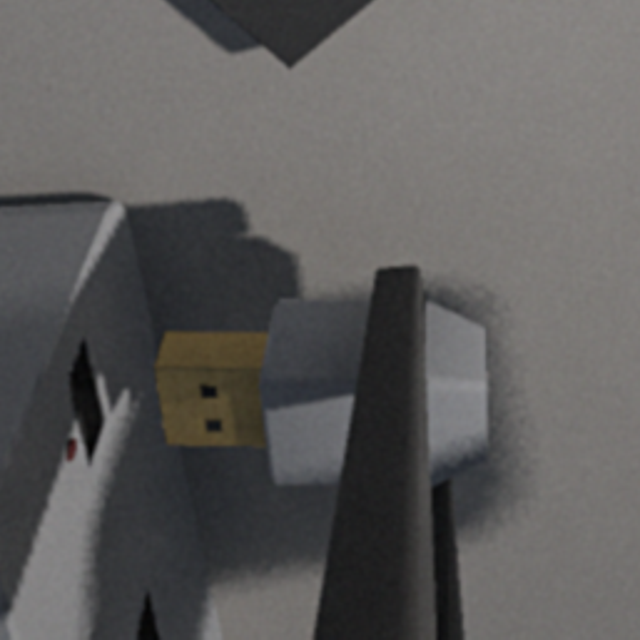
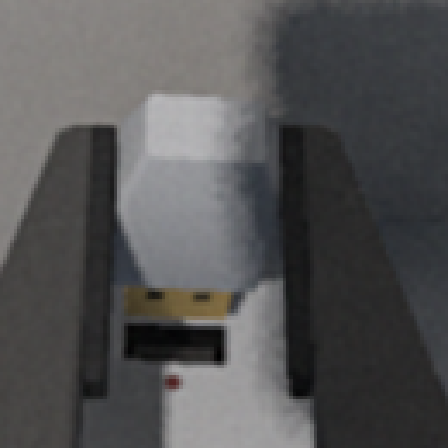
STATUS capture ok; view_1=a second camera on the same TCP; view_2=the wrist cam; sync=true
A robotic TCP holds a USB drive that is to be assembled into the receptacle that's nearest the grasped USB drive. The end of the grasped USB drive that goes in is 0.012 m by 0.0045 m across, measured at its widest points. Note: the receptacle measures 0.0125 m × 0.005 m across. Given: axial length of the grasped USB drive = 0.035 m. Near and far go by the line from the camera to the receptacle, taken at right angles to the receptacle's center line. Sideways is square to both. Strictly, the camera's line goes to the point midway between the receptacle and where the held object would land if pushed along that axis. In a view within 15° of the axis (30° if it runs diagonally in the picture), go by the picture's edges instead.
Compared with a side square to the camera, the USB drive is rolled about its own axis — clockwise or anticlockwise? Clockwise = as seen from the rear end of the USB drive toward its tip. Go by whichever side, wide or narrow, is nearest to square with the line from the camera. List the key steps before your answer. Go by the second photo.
Across its tip, its midline runs from (123, 299) to (225, 304)
Square to the camera, that would run from (124, 292) to (225, 311)
So it's rolled about 9° anticlockwise
=> anticlockwise
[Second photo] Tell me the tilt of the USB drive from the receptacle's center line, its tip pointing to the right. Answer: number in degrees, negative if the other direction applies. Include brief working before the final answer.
Tip at (174, 301)
30 mm back along its center line: (200, 159)
If it were straight, that would be at (183, 154)
The difference has a component of 17.2 px to the right
At about 10.03 px/mm, that's 17.2 / 10.03 = 1.7 mm
Its rear end leans asin(1.7 / 30) = 3° that way, so its tip points to the left
=> -3
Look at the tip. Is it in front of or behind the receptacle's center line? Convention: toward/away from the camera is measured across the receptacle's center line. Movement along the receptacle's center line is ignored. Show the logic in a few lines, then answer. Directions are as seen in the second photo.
The second photo: tip at (174, 301), receptacle at (174, 343)
The first photo: tip at (164, 388), receptacle at (86, 401)
Let g be the gap along the axis, d the offset away from the second photo's camera, and s the offset to the right in the second photo
s ≈ -0.3 mm
In the second photo it looks 4.8 mm out along the axis: 0.46 g + 0.89 d = 4.8
In the first photo it looks 8.2 mm out along the axis: 0.94 g + 0.22 d + 0.27 s = 8.2
Solving: g = 8.6 mm, d = 1.0 mm
=> behind
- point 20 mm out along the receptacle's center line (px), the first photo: (266, 393)
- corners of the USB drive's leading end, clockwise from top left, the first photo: (164, 329), (176, 406), (165, 446), (152, 368)
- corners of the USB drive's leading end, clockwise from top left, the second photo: (124, 282), (225, 287), (226, 321), (123, 316)
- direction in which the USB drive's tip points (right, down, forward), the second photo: [-0.10, 0.58, 0.81]
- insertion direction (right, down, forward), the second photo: [-0.04, 0.60, 0.80]
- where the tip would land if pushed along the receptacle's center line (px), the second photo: (172, 336)
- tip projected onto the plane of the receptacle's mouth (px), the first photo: (89, 391)
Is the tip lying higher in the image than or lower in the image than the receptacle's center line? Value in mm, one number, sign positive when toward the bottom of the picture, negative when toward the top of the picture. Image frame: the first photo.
-0.9
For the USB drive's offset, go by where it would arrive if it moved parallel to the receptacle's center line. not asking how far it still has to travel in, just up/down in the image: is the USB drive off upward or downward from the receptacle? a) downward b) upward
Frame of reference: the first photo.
b
